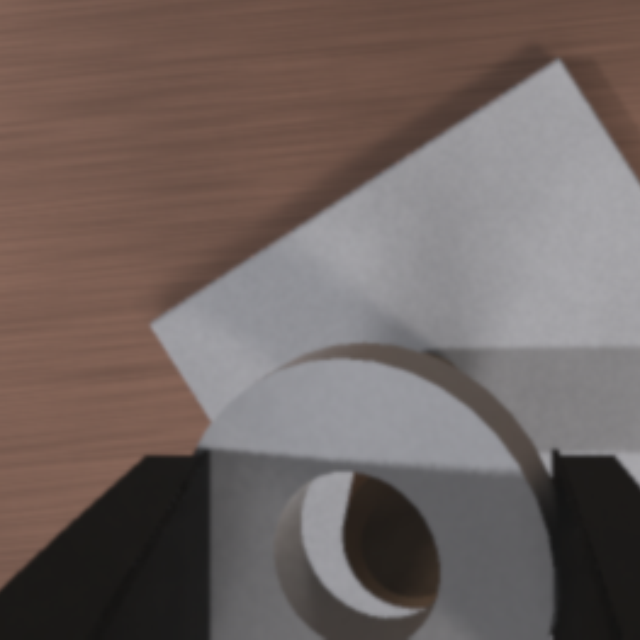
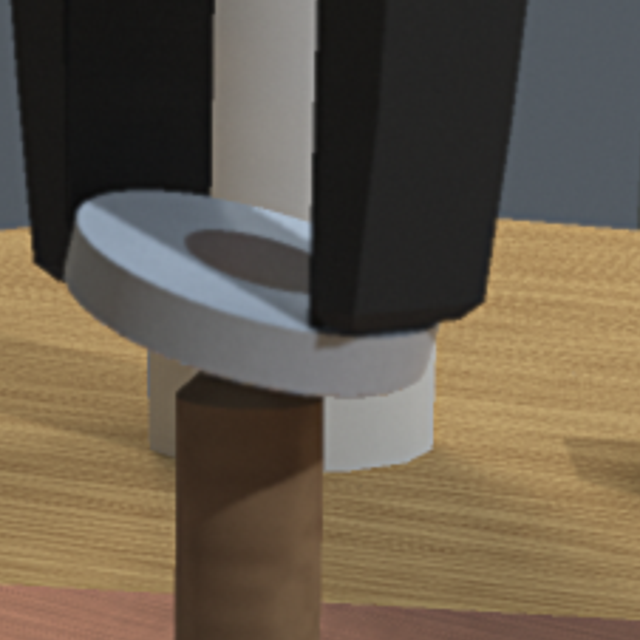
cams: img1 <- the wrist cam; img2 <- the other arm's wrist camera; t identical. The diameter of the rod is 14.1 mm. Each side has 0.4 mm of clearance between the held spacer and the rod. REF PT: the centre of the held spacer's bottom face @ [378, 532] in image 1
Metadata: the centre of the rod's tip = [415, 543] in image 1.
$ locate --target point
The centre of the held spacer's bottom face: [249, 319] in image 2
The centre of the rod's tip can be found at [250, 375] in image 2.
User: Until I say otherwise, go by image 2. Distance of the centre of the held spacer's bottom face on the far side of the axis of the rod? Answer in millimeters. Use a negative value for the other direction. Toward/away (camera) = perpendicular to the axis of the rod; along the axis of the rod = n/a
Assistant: -4.6
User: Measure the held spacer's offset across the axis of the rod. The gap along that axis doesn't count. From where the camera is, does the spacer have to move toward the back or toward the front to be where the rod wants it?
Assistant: back
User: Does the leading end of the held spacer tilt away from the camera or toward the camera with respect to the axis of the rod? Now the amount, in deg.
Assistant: Away, 11 degrees
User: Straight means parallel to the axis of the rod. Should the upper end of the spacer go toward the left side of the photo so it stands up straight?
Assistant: Yes
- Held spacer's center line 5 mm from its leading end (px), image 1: [358, 556]
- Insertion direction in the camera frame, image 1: [-0.01, 0.03, 1.00]
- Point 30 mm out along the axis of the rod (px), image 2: [254, 54]
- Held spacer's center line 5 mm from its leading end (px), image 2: [263, 269]
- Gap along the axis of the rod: 6.1 mm
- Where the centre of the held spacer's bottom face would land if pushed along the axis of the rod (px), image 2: [249, 383]
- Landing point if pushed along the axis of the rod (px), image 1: [381, 506]
